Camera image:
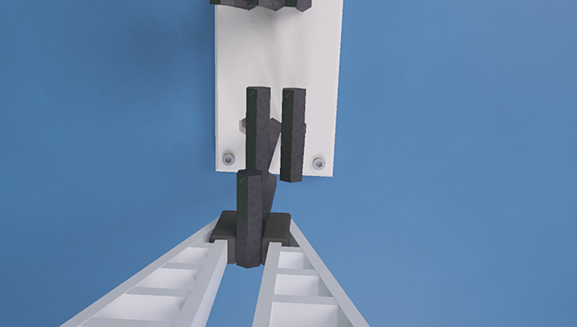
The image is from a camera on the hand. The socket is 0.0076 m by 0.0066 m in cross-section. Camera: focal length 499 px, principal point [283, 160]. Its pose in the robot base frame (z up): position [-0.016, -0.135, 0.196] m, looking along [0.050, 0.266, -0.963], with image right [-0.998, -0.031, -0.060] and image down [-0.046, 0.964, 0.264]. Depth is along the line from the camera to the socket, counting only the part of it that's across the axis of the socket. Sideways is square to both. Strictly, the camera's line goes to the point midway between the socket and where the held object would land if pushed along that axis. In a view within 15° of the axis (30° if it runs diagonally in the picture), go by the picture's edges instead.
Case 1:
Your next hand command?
Move the held hex key 15.7 mm left and 15.2 mm closer to the camera. Then guide it straight in.

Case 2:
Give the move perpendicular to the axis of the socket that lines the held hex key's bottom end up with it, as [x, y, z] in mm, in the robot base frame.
[9.0, -19.9, 0.0]

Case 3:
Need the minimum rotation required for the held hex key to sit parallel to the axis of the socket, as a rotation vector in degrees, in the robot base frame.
[0, 0, 0]

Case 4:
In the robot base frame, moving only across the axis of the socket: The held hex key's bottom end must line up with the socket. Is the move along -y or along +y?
-y

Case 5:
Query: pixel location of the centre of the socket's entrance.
[247, 126]

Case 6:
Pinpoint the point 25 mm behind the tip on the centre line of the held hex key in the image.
[262, 202]

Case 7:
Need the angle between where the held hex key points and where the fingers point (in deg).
0

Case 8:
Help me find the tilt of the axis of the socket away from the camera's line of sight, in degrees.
14

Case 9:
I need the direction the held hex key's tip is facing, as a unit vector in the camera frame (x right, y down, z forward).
[0.06, -0.26, 0.96]

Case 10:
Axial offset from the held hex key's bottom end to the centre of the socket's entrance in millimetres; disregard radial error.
Can't tell exactly from nearly end-on: probably 0 to 19 mm. A side view would help.

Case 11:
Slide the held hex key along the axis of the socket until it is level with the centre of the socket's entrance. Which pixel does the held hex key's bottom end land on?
[269, 177]
